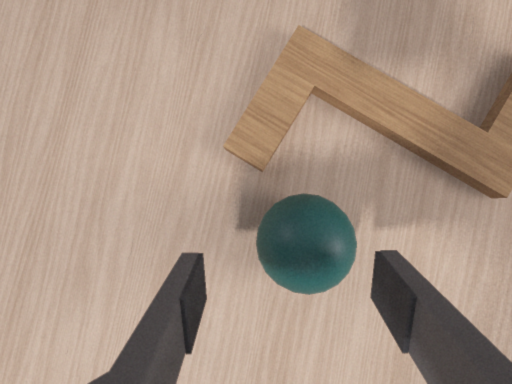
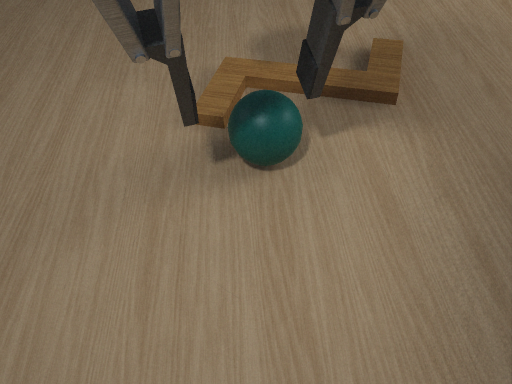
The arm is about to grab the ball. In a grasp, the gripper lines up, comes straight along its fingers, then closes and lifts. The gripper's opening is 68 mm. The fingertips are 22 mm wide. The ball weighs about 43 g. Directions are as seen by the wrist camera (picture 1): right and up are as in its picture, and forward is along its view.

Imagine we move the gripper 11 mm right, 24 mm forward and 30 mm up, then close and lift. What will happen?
It slips out of the fingers as they lift.
